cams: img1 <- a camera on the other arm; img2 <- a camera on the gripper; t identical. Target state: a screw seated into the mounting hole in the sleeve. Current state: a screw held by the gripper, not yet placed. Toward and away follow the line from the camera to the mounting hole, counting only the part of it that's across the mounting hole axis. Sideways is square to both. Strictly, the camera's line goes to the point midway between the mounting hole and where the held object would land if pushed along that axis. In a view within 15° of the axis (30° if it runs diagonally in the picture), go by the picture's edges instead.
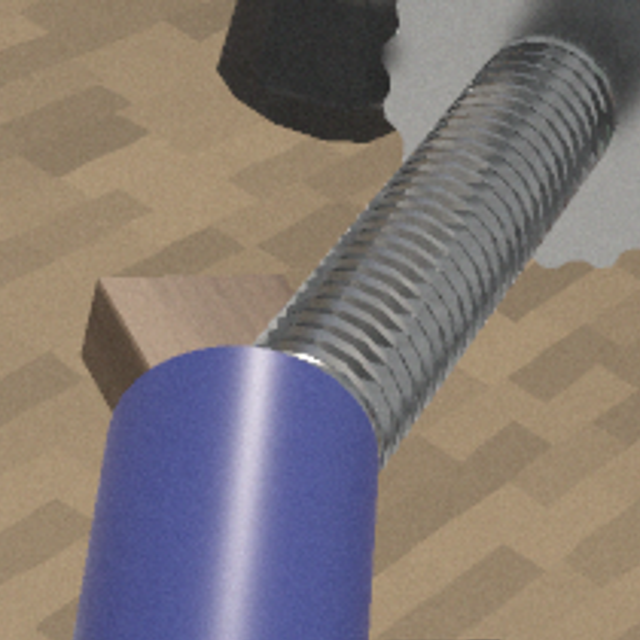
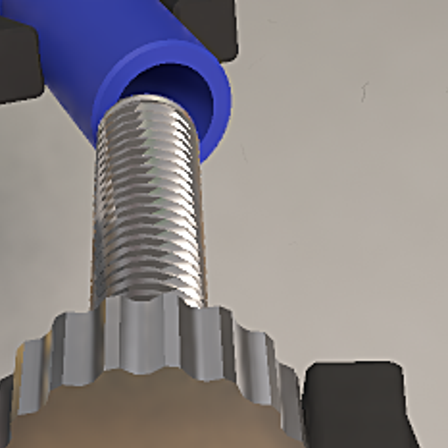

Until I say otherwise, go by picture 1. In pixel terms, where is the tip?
(296, 434)
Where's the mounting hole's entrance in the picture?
(243, 451)
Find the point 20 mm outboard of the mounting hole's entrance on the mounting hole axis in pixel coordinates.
(267, 232)
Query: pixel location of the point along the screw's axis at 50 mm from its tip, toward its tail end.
(587, 53)
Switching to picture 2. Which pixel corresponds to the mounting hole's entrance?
(164, 115)
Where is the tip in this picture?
(147, 138)
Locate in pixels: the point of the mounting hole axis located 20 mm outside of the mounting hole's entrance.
(244, 207)
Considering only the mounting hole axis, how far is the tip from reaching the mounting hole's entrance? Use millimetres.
3 mm
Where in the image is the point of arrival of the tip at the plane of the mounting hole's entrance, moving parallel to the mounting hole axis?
(138, 127)
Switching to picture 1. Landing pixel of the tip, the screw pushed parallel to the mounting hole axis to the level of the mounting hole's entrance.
(293, 466)
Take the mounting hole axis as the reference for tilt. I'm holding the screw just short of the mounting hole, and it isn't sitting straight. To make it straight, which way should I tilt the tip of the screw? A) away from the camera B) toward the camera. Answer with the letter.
A
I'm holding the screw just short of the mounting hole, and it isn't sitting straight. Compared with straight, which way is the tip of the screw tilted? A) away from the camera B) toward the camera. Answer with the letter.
B
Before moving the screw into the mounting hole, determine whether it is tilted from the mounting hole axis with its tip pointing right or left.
left
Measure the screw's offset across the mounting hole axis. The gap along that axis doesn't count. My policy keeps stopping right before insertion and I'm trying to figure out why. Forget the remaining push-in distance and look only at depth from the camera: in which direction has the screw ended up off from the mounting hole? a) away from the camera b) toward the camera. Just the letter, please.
a
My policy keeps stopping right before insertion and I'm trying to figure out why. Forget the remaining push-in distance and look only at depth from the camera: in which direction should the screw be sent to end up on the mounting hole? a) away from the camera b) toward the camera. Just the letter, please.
b
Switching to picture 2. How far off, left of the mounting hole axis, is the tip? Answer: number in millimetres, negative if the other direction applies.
3
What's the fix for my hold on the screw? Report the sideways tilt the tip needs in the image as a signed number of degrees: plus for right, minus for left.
-19°
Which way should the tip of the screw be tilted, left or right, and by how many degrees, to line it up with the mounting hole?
Left, 19 degrees
